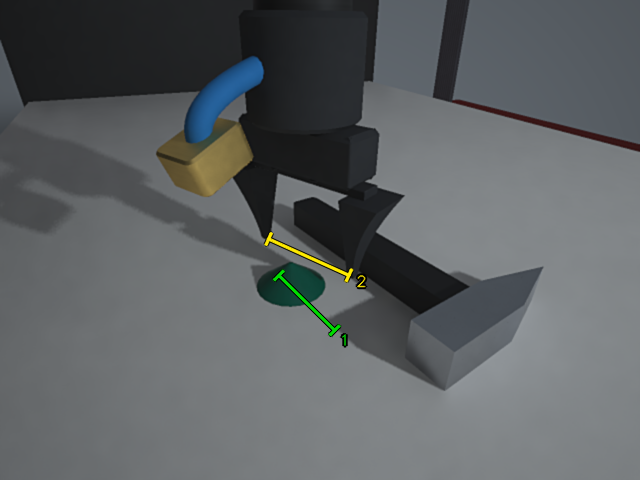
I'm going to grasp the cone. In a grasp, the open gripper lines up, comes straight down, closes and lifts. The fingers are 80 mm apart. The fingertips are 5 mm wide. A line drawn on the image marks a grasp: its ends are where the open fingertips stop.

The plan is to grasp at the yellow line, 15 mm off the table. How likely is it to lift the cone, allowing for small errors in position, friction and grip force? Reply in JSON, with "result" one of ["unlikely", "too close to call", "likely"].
{"result": "unlikely"}
